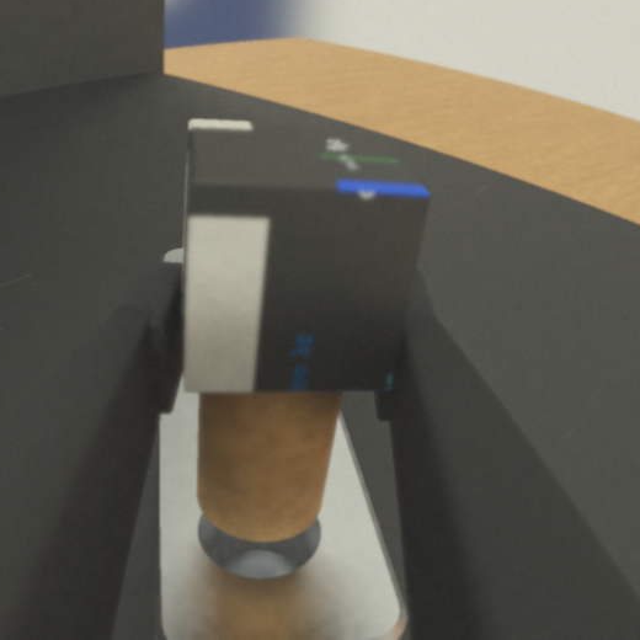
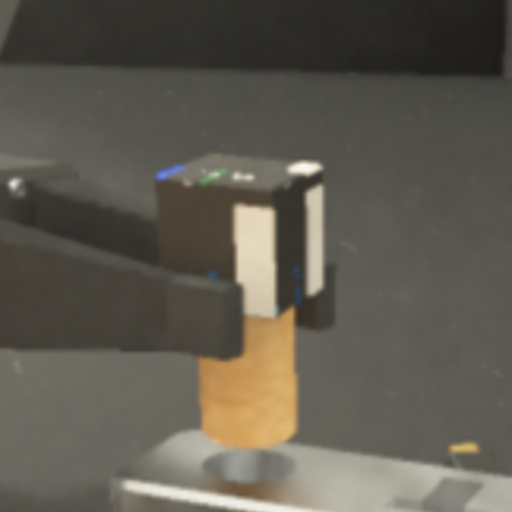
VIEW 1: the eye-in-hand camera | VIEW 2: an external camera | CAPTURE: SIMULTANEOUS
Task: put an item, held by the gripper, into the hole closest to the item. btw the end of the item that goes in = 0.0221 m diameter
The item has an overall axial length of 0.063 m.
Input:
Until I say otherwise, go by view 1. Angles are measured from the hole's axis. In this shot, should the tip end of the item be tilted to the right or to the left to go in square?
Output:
It should be tilted to the right.

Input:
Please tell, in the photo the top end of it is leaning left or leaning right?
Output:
right

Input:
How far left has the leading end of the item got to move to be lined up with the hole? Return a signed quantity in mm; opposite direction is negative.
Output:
-0.2

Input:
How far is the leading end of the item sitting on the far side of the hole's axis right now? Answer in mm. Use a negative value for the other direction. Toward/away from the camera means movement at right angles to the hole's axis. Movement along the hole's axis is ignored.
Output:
0.0

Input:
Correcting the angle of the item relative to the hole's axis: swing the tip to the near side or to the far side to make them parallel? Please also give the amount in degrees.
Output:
Far side, 0.7°

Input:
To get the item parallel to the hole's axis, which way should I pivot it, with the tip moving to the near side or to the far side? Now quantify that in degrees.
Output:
Far side, 0.7°
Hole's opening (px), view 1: (259, 529)
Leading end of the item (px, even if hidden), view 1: (259, 500)
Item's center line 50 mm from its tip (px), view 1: (286, 239)
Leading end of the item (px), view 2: (249, 433)
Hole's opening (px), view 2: (249, 465)
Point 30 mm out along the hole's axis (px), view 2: (247, 345)
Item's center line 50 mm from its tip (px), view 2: (242, 228)
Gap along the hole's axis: 8.0 mm
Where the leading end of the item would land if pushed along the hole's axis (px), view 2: (250, 464)
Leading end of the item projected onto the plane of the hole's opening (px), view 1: (258, 529)

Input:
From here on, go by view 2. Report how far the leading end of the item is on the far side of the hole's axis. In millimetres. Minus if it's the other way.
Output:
0.2

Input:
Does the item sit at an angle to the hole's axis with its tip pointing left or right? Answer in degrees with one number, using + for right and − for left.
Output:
1.0

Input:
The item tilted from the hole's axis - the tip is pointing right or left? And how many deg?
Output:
Right, 1.0°
